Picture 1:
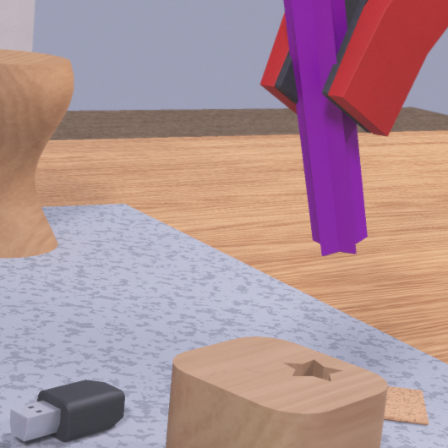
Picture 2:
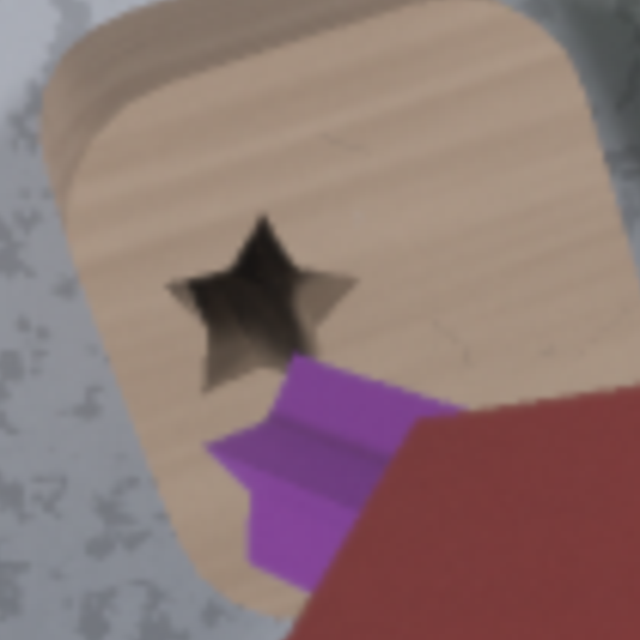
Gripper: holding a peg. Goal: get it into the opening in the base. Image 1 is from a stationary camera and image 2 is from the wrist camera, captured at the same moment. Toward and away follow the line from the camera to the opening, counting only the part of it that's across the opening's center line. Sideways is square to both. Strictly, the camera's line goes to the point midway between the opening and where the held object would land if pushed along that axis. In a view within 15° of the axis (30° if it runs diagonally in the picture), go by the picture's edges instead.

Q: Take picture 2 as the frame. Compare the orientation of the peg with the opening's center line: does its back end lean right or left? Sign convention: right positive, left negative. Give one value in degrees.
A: 20.4
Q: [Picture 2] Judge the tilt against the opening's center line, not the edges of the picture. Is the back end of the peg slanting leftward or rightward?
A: It slants rightward.
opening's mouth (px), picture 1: (312, 369)
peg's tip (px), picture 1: (339, 245)
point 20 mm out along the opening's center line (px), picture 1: (320, 297)
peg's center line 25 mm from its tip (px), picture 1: (330, 158)
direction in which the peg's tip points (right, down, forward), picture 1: [0.16, 0.87, 0.46]
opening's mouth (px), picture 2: (262, 312)
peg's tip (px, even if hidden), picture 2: (296, 462)
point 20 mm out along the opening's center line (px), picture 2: (310, 394)
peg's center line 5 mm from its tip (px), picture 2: (335, 477)
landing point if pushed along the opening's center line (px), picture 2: (216, 308)
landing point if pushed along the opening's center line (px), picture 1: (325, 369)
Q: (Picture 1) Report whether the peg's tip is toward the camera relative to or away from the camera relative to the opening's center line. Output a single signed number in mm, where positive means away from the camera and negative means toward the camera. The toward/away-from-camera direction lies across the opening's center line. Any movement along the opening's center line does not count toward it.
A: 1.8
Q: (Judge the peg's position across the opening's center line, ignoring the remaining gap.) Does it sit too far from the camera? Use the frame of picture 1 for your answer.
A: Yes.
